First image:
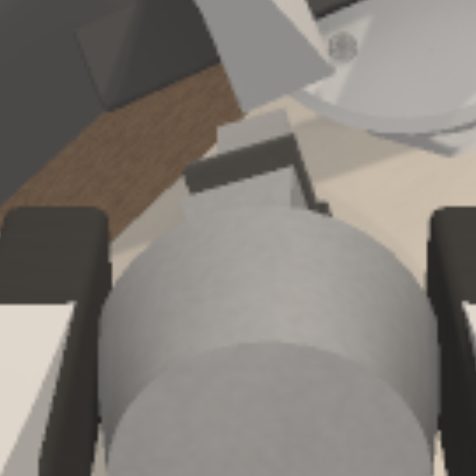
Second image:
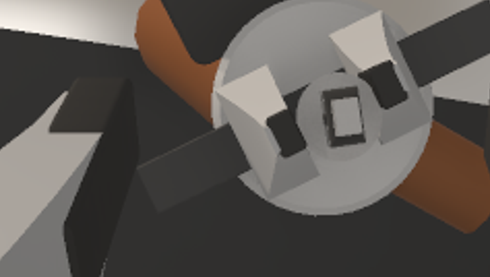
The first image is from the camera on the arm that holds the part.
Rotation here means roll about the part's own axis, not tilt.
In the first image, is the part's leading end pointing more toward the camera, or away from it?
away
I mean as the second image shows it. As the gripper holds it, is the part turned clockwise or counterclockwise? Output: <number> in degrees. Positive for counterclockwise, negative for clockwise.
-17
